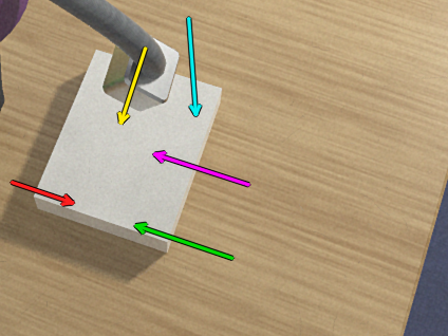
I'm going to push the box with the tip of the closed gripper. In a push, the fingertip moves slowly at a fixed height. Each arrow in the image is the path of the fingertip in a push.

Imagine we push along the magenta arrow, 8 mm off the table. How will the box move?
It slides along with almost no turn.
